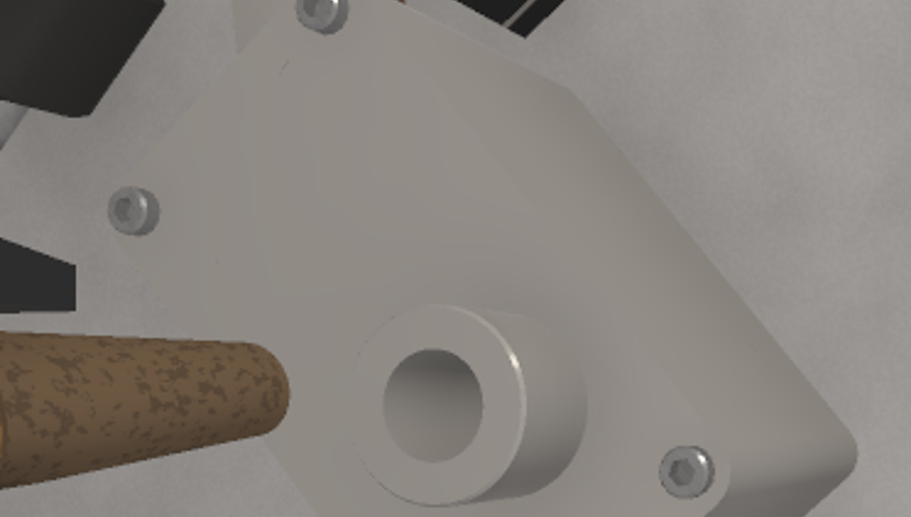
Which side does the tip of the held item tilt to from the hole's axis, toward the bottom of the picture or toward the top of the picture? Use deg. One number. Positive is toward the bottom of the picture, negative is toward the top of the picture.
-6
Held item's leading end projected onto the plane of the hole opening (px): (380, 391)

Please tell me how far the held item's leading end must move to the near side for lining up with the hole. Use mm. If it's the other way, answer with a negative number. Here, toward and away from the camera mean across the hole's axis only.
7
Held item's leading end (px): (248, 389)

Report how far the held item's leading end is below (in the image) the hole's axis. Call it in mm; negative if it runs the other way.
-2
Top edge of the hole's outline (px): (432, 348)
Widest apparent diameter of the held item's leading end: 95 px
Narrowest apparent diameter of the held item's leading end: 80 px

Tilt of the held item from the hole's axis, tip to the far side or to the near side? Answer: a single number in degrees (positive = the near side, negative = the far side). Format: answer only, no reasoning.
-2

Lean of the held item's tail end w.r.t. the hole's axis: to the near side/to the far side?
Near side
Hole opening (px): (432, 405)
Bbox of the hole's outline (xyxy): [383, 349, 483, 462]
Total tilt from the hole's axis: 6°
